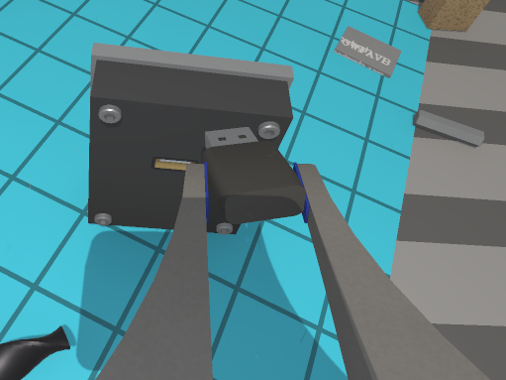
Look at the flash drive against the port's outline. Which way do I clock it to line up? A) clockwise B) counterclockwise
A

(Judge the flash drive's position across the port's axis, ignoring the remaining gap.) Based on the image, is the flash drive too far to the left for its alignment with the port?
No

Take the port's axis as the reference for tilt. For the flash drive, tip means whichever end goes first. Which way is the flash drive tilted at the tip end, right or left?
Left

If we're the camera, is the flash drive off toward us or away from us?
toward us

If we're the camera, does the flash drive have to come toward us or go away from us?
away from us

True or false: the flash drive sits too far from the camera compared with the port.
False

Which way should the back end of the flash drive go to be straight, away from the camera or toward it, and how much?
Away from the camera, 28 degrees.

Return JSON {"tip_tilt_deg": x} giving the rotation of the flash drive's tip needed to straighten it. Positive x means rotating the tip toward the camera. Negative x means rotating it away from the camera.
{"tip_tilt_deg": 28}
